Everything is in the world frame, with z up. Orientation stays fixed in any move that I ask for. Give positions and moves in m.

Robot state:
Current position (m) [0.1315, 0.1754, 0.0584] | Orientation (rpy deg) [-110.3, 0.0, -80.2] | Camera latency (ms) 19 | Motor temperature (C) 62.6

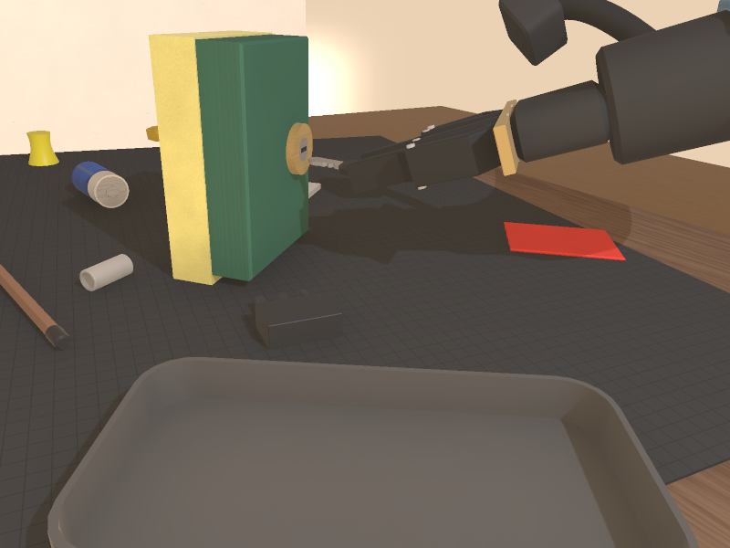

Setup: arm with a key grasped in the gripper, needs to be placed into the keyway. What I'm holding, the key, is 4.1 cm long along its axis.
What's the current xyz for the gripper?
[0.1315, 0.1754, 0.0584]

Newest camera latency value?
19 ms
